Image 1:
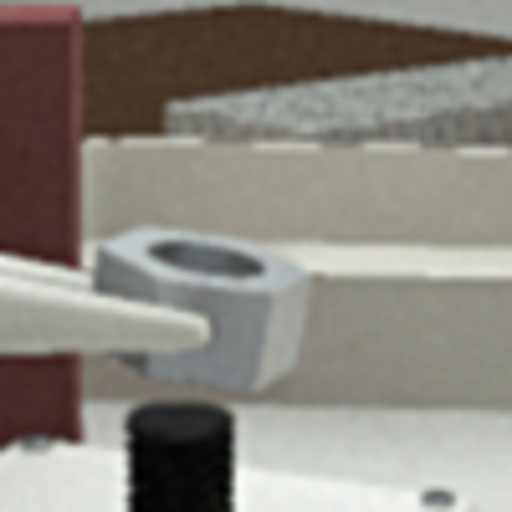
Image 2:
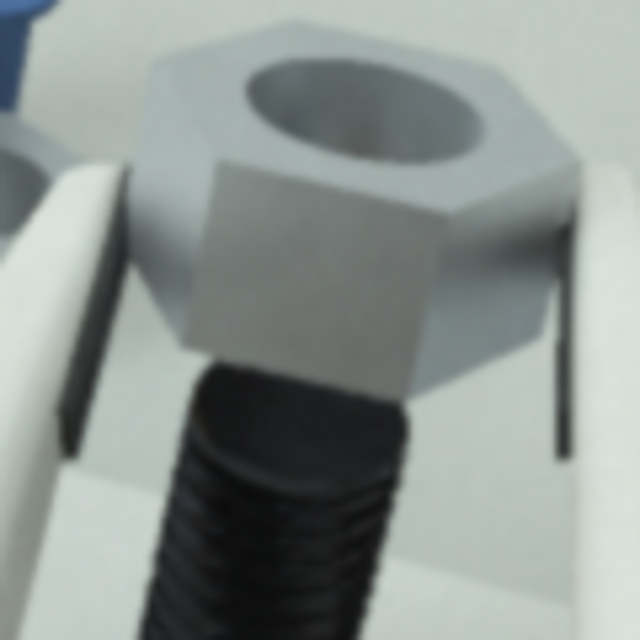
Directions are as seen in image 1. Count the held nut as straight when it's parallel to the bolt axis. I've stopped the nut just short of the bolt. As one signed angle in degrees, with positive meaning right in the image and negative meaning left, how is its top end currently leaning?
9°
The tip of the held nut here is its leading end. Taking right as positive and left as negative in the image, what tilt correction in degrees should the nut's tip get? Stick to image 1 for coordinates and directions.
9°
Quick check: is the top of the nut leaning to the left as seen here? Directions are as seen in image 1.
No.
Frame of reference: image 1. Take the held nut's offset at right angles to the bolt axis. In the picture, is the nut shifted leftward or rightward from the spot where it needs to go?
It's shifted rightward.
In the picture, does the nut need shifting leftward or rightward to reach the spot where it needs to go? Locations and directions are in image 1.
It needs shifting leftward.
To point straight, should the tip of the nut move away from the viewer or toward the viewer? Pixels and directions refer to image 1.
toward
